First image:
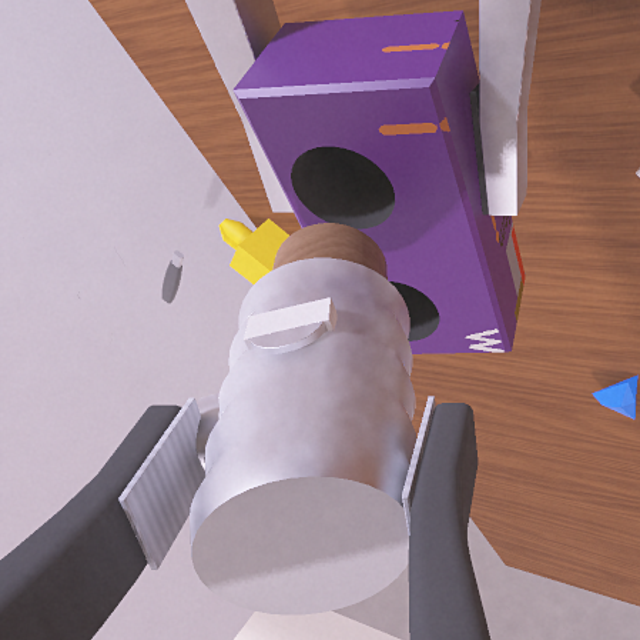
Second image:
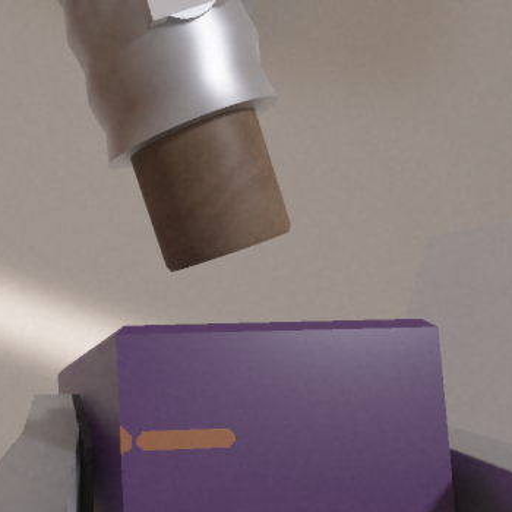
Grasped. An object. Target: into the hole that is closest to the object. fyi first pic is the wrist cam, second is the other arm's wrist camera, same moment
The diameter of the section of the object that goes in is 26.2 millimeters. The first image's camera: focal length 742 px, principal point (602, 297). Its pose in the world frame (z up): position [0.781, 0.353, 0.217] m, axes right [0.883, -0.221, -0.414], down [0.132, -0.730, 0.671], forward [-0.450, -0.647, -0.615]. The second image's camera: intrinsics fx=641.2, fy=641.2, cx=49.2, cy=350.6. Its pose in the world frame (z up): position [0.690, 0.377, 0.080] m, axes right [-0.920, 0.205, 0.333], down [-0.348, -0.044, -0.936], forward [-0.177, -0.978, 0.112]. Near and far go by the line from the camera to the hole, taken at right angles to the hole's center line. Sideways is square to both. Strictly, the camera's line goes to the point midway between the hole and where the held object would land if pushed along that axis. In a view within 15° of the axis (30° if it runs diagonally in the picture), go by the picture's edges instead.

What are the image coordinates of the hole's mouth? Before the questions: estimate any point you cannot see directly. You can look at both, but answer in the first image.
(343, 189)
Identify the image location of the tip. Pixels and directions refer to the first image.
(332, 267)
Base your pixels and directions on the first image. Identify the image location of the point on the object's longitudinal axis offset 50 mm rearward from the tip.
(320, 402)
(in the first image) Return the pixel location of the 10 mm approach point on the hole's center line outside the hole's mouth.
(331, 214)
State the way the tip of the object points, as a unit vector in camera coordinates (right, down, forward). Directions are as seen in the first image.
[-0.25, -0.55, 0.80]
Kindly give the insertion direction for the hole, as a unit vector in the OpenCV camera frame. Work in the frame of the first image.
[0.05, -0.71, 0.70]
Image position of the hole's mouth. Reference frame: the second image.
(251, 341)
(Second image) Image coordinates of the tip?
(228, 252)
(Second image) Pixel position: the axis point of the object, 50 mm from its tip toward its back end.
(152, 16)
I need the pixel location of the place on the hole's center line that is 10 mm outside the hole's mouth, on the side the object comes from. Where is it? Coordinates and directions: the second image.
(247, 289)
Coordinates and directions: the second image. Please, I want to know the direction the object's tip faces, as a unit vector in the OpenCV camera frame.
[0.33, 0.94, 0.09]
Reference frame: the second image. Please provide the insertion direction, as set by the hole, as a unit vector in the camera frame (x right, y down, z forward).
[0.03, 1.00, -0.09]
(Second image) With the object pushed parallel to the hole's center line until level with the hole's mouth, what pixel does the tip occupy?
(234, 345)
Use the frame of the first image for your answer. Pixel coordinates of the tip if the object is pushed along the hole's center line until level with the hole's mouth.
(355, 216)
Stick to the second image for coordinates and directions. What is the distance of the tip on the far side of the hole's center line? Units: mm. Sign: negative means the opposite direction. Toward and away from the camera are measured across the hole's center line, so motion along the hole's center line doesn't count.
8.3
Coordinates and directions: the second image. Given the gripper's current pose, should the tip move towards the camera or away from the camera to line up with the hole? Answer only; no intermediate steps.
Towards
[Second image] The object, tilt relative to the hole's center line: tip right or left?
Right
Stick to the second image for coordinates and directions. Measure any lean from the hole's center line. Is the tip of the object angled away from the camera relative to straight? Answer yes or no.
yes
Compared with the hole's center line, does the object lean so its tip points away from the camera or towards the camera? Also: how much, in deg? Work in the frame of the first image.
Away, 18°
